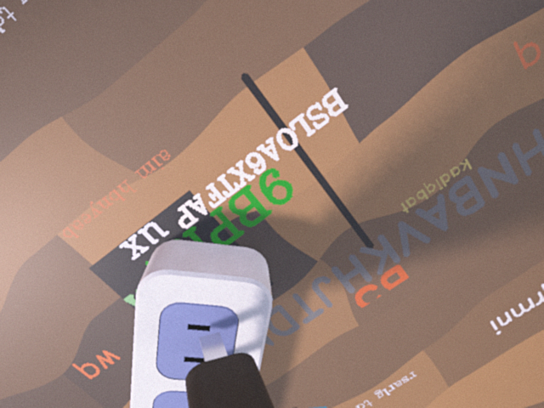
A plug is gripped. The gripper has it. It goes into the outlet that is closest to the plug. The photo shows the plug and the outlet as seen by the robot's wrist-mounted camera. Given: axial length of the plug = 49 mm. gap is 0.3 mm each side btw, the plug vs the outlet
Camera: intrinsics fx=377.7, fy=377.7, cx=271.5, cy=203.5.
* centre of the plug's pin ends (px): (210, 351)
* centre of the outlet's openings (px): (196, 344)
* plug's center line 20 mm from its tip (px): (225, 404)
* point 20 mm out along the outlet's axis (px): (189, 396)
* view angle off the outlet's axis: 41 degrees
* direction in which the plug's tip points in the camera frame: [-0.34, -0.36, 0.87]
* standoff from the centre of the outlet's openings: 2.2 mm
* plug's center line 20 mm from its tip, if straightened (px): (205, 405)
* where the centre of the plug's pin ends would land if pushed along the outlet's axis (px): (211, 346)
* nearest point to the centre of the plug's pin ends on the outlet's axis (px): (196, 348)

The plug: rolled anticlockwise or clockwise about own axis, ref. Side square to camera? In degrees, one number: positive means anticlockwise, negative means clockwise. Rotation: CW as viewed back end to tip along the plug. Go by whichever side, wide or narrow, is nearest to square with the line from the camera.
-8

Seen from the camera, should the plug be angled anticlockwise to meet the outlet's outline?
No

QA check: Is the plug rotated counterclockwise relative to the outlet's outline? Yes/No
Yes

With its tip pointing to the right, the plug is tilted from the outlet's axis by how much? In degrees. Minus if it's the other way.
-15
